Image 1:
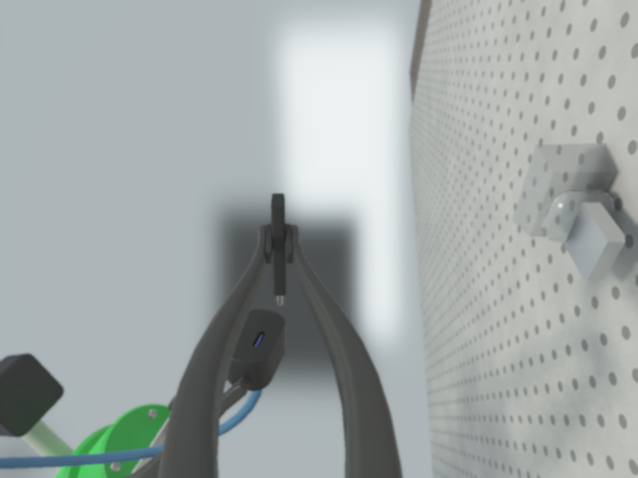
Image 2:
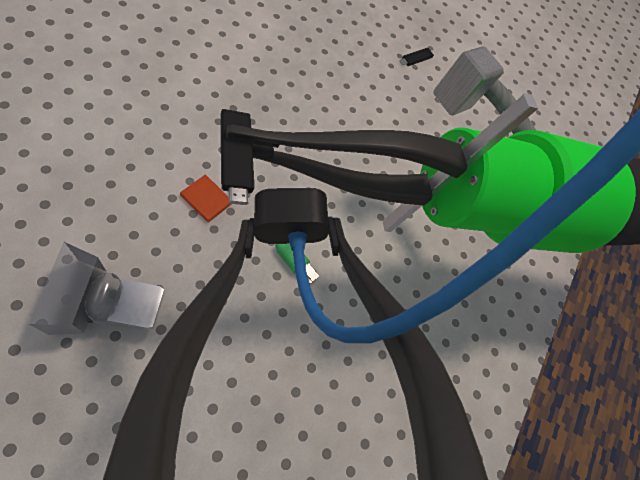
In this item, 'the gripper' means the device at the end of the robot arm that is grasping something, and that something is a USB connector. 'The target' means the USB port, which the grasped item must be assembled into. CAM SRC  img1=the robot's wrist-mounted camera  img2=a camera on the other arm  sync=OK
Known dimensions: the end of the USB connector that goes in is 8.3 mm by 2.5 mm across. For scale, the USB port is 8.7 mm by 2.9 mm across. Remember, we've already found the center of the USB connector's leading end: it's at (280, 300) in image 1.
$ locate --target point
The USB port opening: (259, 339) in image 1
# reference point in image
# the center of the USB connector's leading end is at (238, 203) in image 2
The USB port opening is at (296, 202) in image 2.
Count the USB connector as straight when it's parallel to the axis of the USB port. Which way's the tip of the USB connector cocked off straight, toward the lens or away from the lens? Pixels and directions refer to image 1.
Toward
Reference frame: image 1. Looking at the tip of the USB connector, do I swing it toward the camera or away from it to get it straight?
Away
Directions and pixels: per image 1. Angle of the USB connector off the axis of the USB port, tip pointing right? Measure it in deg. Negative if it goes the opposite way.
0
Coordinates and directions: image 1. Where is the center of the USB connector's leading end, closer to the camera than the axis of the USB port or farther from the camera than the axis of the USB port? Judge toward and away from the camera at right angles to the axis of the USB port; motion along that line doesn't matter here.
farther
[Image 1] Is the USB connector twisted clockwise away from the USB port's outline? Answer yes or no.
No
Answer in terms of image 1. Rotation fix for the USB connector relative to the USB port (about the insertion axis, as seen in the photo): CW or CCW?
CW
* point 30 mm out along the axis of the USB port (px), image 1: (255, 279)
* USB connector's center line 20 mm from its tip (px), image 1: (279, 261)
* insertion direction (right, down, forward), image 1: [-0.03, 0.85, 0.53]
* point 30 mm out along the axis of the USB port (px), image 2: (294, 147)
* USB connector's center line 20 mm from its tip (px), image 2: (237, 164)
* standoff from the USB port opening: 0 mm
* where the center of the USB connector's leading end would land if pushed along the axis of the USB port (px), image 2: (238, 204)
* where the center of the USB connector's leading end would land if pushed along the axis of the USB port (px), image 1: (280, 300)
